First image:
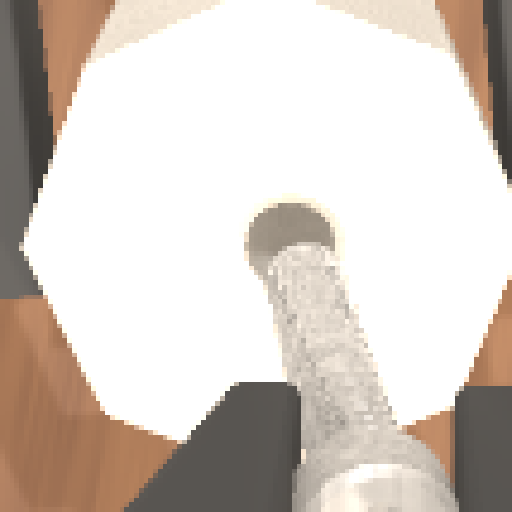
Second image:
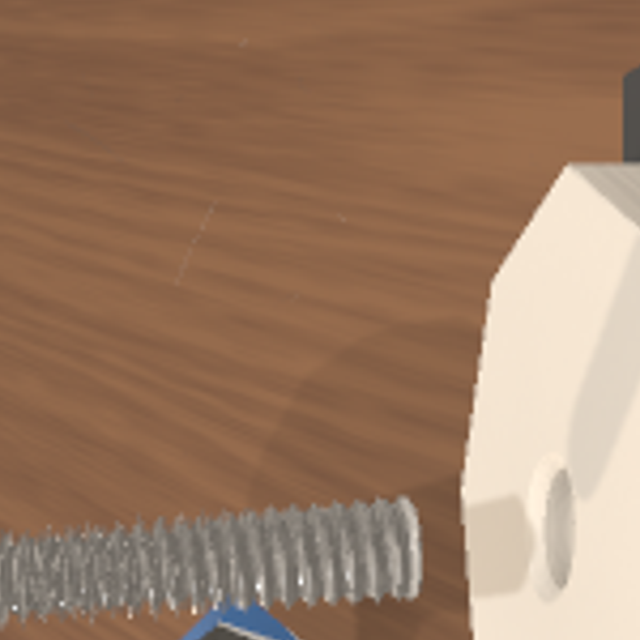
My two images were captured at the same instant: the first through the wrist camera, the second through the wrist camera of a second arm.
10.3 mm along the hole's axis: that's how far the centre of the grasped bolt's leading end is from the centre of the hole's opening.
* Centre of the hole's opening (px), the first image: (290, 249)
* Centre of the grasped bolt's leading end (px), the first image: (305, 280)
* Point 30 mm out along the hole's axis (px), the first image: (288, 344)
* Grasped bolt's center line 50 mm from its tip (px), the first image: (369, 504)
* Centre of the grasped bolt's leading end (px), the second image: (412, 547)
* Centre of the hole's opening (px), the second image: (549, 528)
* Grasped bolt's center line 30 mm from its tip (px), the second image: (14, 577)
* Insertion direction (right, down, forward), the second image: [1.00, 0.01, 0.05]
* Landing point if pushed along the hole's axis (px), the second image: (547, 548)
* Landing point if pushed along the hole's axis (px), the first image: (305, 250)

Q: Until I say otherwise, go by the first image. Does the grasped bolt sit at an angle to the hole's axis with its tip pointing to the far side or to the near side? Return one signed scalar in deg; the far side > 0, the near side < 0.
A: -3

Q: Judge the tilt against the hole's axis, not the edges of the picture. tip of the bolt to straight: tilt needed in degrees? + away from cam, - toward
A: +3°

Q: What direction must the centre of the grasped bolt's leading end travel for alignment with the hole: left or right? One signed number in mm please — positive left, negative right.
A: +2

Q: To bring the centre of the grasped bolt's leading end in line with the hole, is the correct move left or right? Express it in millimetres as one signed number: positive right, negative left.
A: -2

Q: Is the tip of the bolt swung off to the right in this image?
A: No.

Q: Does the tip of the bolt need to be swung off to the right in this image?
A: Yes.

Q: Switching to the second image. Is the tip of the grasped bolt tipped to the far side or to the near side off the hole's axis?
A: Near side

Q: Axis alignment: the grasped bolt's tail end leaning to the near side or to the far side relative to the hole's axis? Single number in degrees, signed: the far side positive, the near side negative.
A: +3
